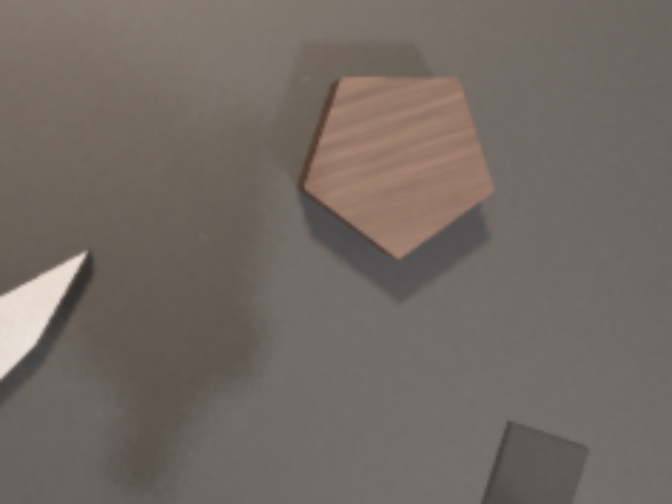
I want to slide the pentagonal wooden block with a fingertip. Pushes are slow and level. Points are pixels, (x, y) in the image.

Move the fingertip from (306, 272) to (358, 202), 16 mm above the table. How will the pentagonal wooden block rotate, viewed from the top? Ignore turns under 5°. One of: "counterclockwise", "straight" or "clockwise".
straight
